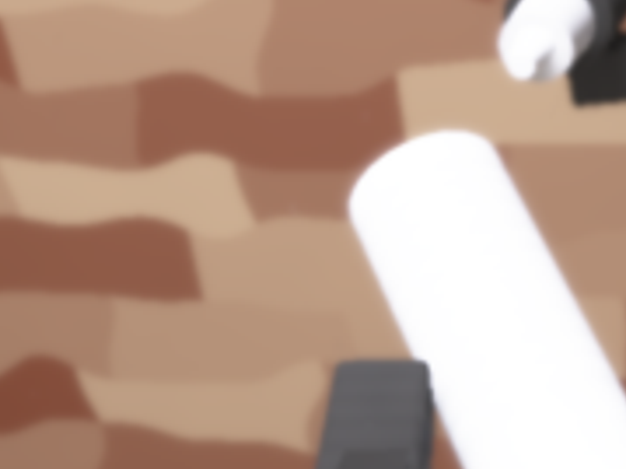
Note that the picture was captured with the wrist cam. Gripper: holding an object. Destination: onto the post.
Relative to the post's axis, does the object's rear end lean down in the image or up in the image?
Down
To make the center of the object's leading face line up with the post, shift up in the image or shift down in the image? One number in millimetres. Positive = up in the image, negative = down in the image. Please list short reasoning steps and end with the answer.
Leading end at (424, 186), post at (521, 65)
Gap along the axis ≈ 32.2 mm
Pushed straight on, it lands at (524, 63)
Its miss has a component of 2.7 px up in the image
Scale that way ≈ 8.78 px/mm
Offset = 2.7 / 8.78 = 0.3 mm
=> -0.3
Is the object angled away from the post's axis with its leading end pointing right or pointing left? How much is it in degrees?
37 degrees left
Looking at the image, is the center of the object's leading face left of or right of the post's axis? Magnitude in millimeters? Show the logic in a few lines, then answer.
Leading end at (424, 186), post at (521, 65)
Gap along the axis ≈ 32.2 mm
Pushed straight on, it lands at (524, 63)
Its miss has a component of 3.2 px right
Scale that way ≈ 9.03 px/mm
Offset = 3.2 / 9.03 = 0.4 mm
=> 0.4 mm right
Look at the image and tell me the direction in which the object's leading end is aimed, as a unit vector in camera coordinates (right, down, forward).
[-0.42, -0.72, 0.55]
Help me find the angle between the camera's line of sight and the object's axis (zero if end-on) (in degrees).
55
